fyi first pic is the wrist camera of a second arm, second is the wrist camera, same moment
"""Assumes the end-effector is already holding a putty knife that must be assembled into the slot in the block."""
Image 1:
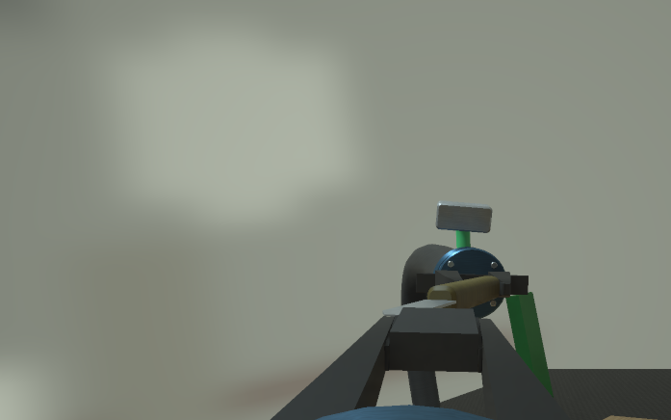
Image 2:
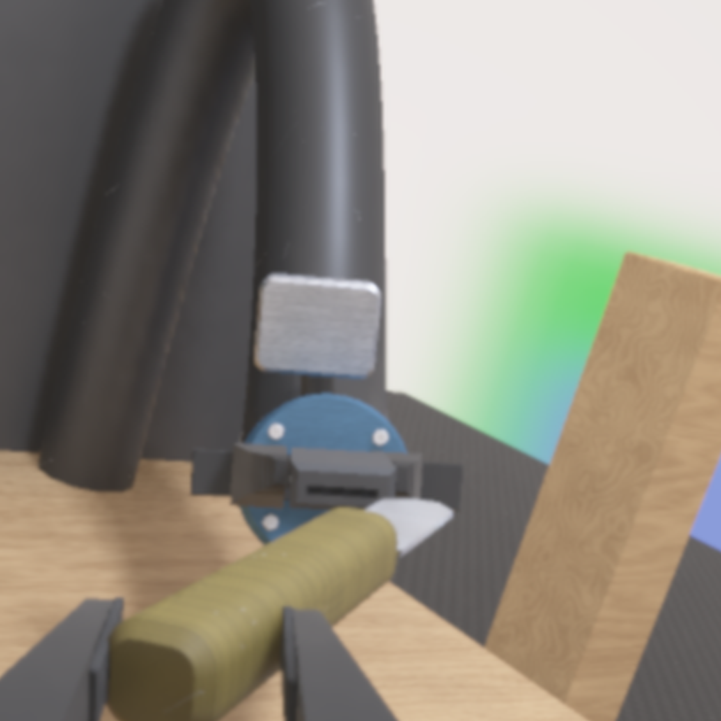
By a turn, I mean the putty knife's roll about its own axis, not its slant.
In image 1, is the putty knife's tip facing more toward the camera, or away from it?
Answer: Toward
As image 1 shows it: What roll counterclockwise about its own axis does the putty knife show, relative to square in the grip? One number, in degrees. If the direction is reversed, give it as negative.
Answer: 2
